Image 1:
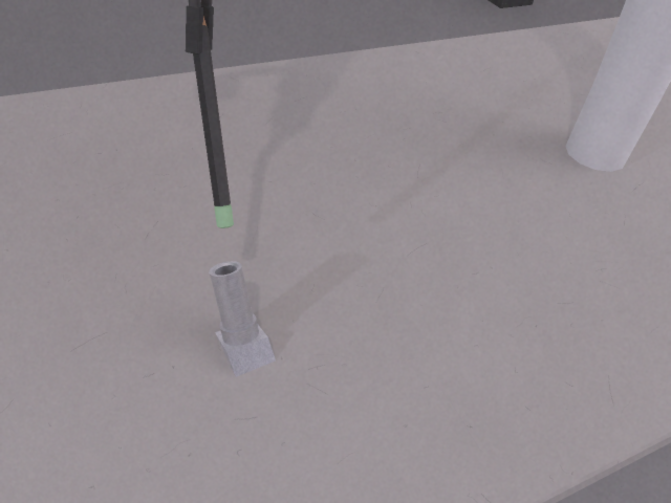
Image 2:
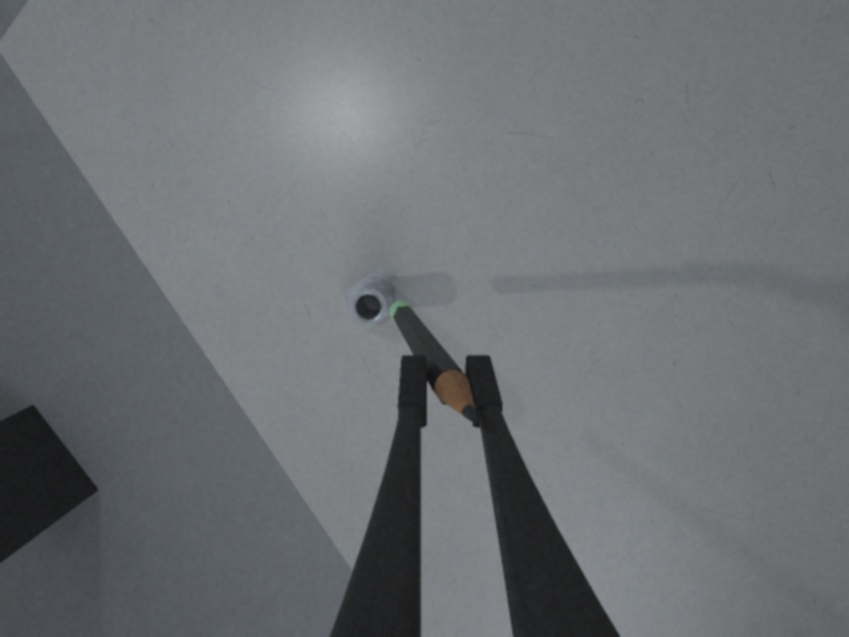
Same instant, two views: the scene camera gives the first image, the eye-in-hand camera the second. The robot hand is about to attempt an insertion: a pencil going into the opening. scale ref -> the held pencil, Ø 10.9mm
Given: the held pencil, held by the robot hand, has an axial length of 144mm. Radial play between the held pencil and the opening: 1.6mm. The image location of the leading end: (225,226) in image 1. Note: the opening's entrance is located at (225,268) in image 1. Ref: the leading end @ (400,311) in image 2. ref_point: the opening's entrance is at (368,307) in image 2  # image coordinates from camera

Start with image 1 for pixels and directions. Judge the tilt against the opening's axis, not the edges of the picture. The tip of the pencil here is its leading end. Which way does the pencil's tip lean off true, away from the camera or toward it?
Toward
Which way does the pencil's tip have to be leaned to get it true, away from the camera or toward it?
Away
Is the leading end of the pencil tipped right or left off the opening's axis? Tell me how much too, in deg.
Left, 4.8 degrees
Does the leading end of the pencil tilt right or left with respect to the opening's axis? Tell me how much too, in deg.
Left, 4.8 degrees
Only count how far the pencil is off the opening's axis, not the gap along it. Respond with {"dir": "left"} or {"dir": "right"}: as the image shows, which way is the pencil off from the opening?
{"dir": "right"}
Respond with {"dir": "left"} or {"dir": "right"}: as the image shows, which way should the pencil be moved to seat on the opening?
{"dir": "left"}
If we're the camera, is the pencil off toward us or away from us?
away from us
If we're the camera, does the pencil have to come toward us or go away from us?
toward us
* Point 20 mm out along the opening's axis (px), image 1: (218,240)
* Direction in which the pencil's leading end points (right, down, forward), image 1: [0.07, 0.95, 0.30]
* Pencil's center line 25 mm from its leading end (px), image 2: (406,320)
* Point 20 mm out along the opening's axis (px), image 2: (363,312)
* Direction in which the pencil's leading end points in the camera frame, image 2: [-0.16, -0.18, 0.97]
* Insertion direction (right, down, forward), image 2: [-0.01, -0.16, 0.99]
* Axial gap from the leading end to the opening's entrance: 21 mm
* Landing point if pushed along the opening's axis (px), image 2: (402,305)
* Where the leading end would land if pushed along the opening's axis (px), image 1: (232,255)
